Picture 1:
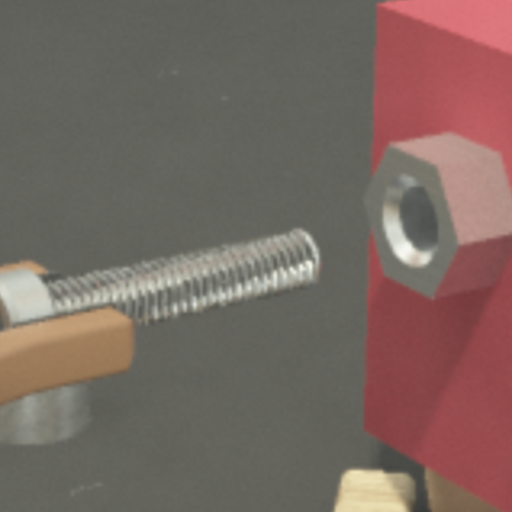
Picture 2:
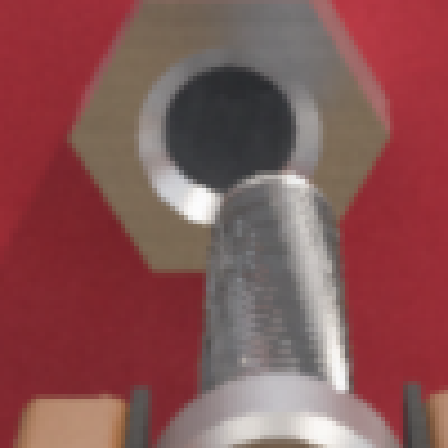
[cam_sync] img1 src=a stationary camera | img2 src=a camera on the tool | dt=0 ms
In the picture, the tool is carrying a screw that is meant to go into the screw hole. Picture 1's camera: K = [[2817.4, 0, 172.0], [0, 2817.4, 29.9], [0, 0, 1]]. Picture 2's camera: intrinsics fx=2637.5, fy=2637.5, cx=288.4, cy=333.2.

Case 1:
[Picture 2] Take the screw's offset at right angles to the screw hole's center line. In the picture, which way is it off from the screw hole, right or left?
right
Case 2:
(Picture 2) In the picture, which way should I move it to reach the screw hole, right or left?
left
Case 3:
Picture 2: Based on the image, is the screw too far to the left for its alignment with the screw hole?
No
